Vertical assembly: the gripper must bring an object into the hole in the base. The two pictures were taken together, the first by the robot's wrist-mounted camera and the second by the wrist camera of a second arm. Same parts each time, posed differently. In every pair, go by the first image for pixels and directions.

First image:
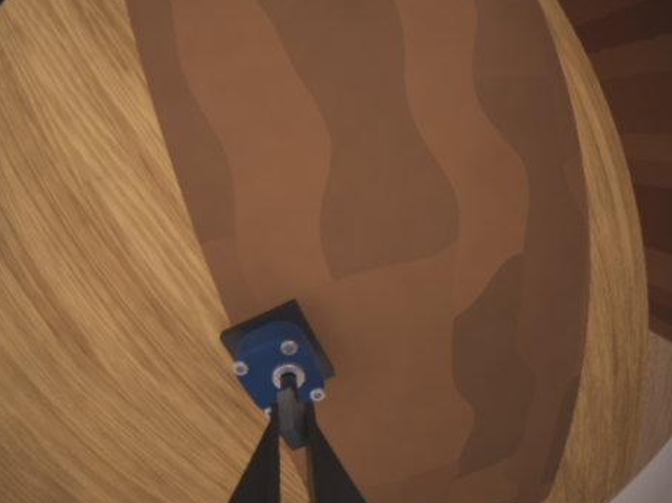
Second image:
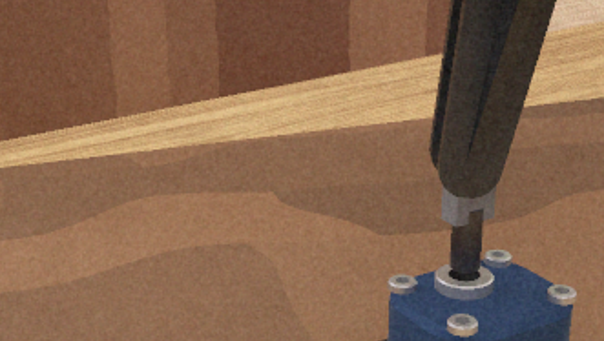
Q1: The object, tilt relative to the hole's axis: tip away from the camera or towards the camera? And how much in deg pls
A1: 0 degrees
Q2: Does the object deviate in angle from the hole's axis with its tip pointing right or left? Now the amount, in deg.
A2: 0 degrees

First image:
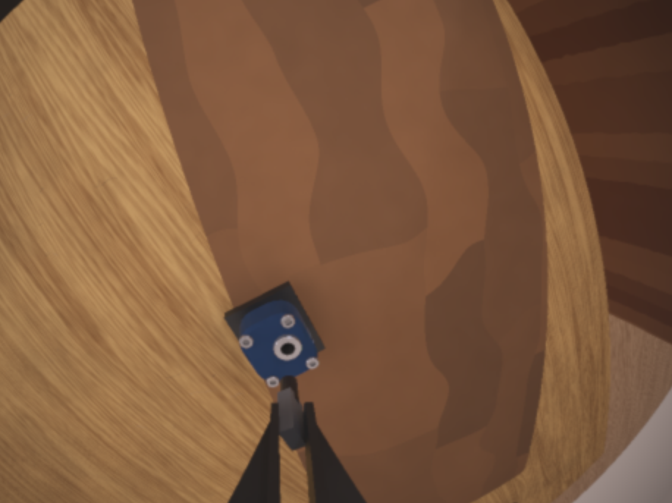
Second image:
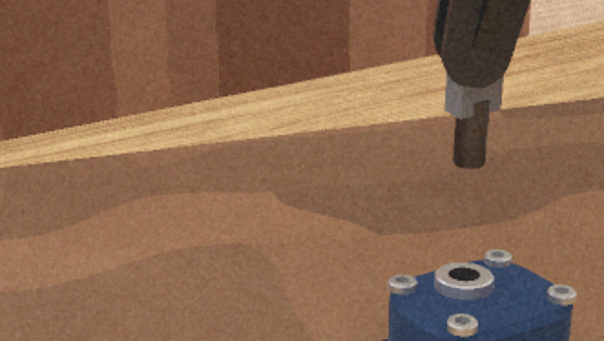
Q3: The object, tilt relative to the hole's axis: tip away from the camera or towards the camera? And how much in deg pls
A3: away, 1 degree
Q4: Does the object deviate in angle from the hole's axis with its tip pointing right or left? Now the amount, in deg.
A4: right, 5 degrees

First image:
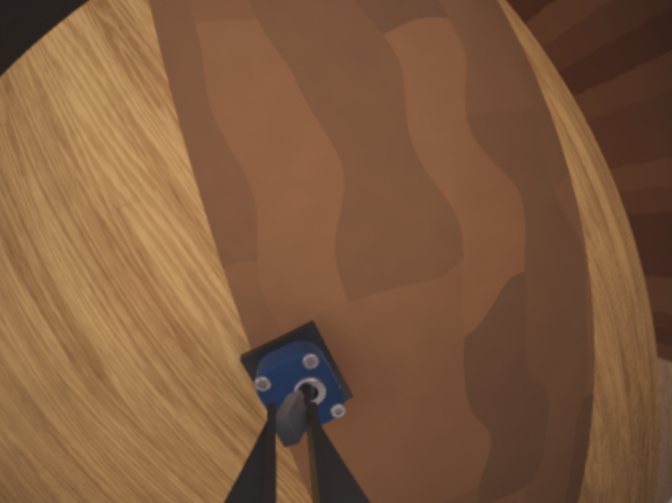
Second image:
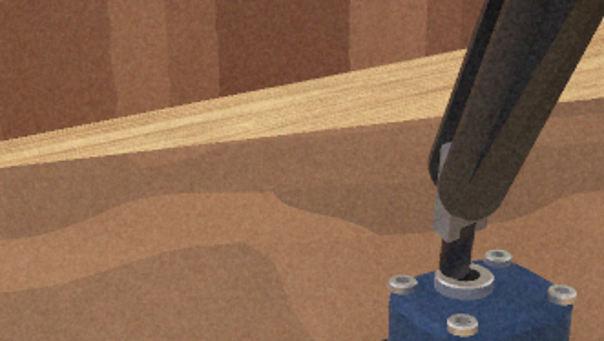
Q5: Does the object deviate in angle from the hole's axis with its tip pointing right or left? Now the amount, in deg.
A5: right, 17 degrees

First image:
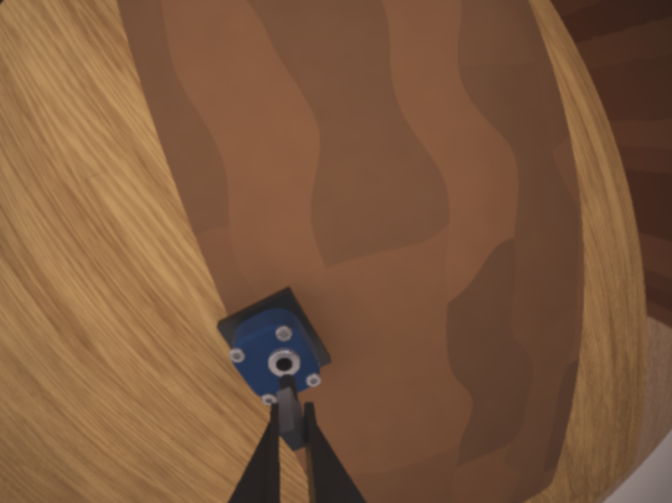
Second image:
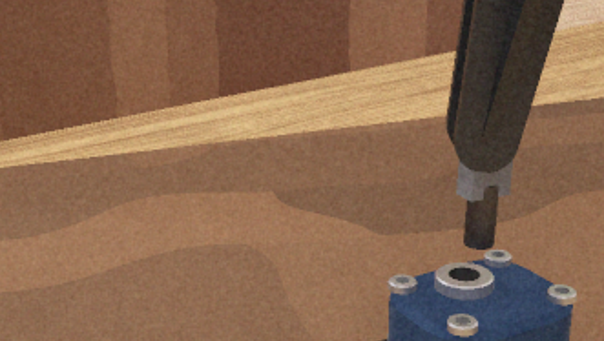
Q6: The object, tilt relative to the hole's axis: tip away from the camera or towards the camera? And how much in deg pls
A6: towards, 2 degrees
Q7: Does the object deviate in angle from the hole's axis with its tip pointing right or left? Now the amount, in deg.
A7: left, 1 degree
